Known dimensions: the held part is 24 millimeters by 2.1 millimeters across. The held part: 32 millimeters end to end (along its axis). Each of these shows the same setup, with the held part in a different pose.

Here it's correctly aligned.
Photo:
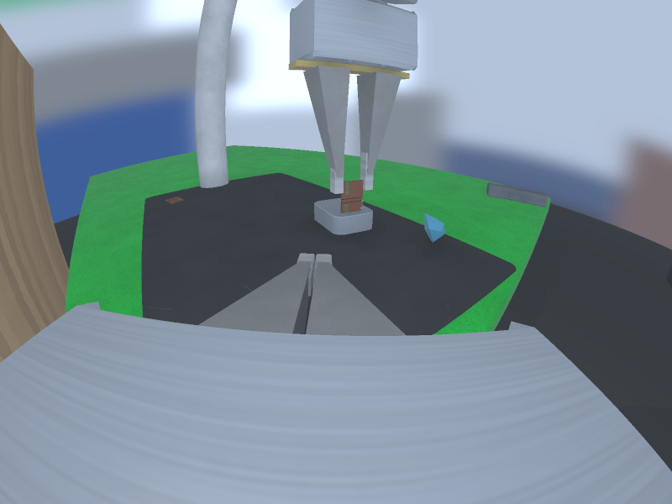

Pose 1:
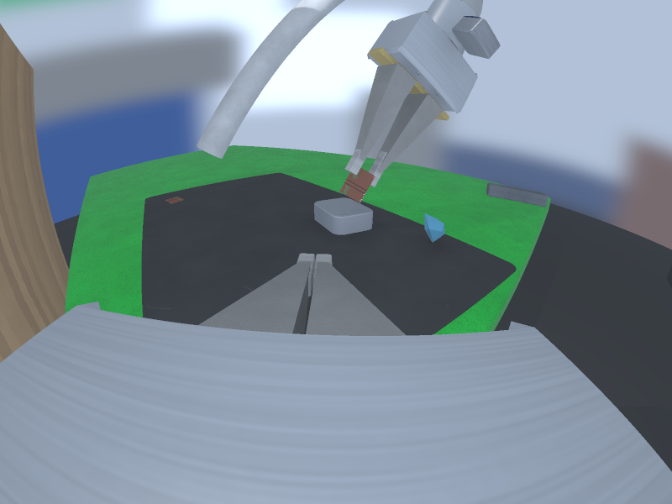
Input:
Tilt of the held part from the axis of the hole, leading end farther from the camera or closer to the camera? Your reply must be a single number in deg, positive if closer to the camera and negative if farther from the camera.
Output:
+17
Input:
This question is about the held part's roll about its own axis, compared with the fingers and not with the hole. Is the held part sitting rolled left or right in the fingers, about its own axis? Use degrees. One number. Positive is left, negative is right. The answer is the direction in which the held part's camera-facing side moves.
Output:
+30
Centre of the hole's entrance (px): (351, 212)
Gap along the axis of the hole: 15.4 mm
